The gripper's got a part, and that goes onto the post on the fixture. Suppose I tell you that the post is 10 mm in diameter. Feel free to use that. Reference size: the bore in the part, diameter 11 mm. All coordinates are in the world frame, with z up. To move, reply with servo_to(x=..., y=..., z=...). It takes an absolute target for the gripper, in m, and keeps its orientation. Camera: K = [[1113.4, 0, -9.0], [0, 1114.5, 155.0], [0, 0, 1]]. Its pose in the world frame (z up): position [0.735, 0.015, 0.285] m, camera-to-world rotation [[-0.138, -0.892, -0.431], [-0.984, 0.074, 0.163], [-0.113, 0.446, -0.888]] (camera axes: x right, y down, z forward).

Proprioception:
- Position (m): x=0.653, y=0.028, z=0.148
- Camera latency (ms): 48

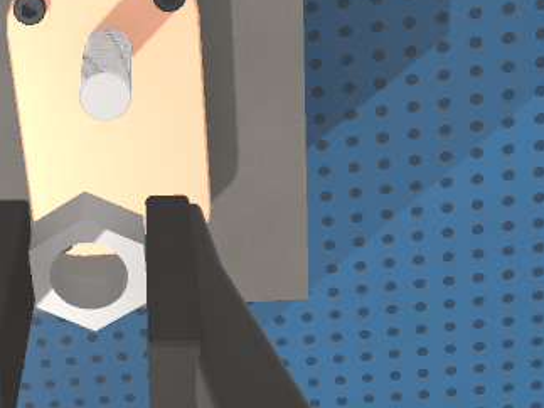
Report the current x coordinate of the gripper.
0.653 m
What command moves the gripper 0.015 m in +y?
servo_to(x=0.653, y=0.043, z=0.148)
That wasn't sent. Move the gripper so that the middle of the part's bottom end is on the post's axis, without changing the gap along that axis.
servo_to(x=0.656, y=0.027, z=0.148)
